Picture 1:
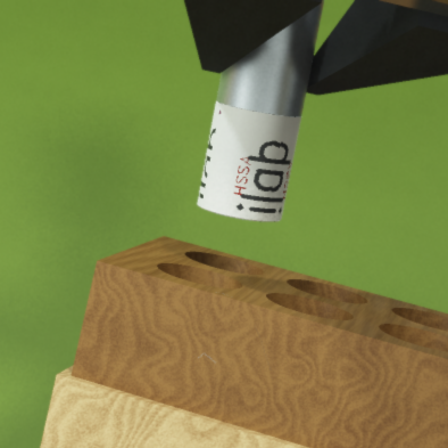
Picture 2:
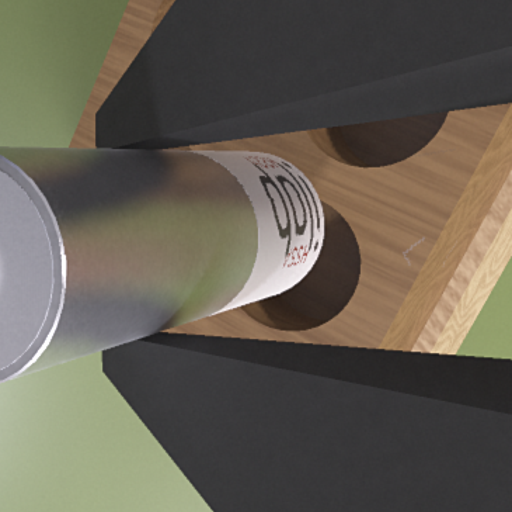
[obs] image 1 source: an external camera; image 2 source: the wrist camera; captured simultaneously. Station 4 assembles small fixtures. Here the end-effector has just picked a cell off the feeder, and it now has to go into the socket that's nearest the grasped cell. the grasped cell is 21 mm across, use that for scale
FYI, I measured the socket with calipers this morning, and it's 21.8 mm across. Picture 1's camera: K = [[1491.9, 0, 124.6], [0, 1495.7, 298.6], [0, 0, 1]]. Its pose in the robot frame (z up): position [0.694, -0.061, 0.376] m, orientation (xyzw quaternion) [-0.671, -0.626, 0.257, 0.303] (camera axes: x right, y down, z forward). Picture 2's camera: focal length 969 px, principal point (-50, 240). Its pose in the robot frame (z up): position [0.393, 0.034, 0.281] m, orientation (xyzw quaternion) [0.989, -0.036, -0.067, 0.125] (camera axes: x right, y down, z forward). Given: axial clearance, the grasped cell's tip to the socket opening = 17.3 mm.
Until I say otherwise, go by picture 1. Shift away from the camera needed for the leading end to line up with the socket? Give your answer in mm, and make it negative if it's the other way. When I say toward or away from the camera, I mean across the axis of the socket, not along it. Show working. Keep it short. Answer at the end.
Picture 1: leading end at (239, 212), socket at (199, 275)
Picture 2: leading end at (250, 225), socket at (288, 262)
Let g be the gap along the axis, d the offset away from picture 1's camera, and s the offset to the right in picture 1
s ≈ 5.7 mm
In picture 1 it looks 17.3 mm out along the axis: 0.98 g + 0.17 d = 17.3
In picture 2 it looks 4.7 mm out along the axis: 0.32 g + 0.88 d - 0.35 s = 4.7
Solving: g = 17.4 mm, d = 1.3 mm
=> -1.3
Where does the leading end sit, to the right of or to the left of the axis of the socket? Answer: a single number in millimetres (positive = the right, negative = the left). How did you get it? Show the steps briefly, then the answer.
Leading end at (239, 212), socket at (199, 275)
Gap along the axis ≈ 17.3 mm
Pushed straight in, it lands at (222, 280)
Its miss has a component of 23.1 px to the right
Scale that way ≈ 4.04 px/mm
Offset = 23.1 / 4.04 = 5.7 mm
=> 5.7
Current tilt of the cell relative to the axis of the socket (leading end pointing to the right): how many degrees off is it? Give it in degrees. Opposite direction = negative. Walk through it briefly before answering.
Leading end at (239, 212)
30 mm back along its center line: (262, 91)
If it were straight, that would be at (268, 92)
The difference has a component of 6.3 px to the left
At about 4.14 px/mm, that's 6.3 / 4.14 = 1.5 mm
Its rear end leans asin(1.5 / 30) = 3° that way, so its leading end points to the right
=> 3
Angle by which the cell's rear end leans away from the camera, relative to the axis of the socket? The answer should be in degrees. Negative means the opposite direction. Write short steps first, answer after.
If it were straight, the cell would be seen about 83° from end-on
It's seen about 82° from end-on
Its rear end leans 83 - 82 = 1° nearer to the camera, so its leading end points further from the camera
=> -1
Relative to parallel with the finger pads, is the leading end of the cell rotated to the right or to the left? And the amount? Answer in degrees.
3° right
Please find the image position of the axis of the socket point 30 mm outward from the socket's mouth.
(228, 157)
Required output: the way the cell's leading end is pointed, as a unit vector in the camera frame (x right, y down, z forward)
[-0.17, 0.96, 0.21]
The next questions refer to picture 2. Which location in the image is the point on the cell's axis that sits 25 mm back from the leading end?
(177, 235)
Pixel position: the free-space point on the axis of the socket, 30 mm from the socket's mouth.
(214, 268)
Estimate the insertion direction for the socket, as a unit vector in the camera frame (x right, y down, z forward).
[0.61, -0.01, 0.79]
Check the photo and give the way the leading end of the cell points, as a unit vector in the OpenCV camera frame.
[0.61, -0.07, 0.79]
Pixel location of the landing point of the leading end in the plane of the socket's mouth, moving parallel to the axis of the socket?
(290, 225)
